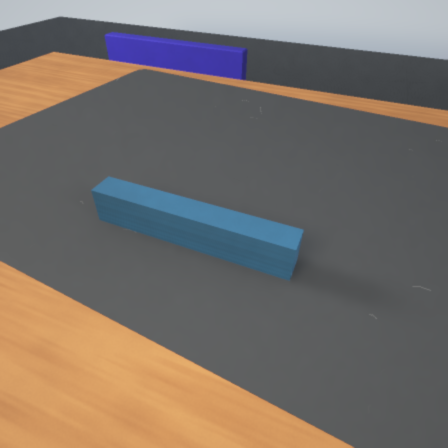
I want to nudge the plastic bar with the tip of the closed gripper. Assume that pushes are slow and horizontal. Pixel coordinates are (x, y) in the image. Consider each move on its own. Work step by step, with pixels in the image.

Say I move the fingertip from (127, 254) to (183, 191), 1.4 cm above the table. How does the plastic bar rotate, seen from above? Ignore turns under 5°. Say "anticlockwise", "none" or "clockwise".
Center of mass: (191, 224)
Looking along the push, its line passes 2.2 cm left of the center of mass.
Pushing on the left turns it clockwise.
Answer: clockwise

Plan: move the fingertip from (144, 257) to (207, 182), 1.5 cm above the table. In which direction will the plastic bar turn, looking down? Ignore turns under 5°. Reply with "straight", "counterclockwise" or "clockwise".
Center of mass: (191, 224)
Looking along the push, its line passes 1.1 cm left of the center of mass.
Pushing on the left turns it clockwise.
Answer: clockwise

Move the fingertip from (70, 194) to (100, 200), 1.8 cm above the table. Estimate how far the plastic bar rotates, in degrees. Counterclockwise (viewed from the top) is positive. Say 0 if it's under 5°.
Center of mass: (191, 224)
Looking along the push, its line passes 0.1 cm left of the center of mass.
That leaves almost no lever to turn it.
Answer: 0

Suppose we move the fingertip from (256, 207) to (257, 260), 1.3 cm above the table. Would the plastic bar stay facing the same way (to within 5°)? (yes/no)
Center of mass: (191, 224)
Looking along the push, its line passes 4.4 cm left of the center of mass.
Pushing on the left turns it clockwise.
Answer: no

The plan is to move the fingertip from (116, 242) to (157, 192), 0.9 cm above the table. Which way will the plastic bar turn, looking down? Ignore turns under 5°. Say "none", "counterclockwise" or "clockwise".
Center of mass: (191, 224)
Looking along the push, its line passes 4.1 cm left of the center of mass.
Pushing on the left turns it clockwise.
Answer: clockwise

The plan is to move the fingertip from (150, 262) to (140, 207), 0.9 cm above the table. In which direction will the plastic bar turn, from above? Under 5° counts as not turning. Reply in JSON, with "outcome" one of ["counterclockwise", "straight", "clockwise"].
Center of mass: (191, 224)
Looking along the push, its line passes 3.1 cm left of the center of mass.
Pushing on the left turns it clockwise.
Answer: {"outcome": "clockwise"}
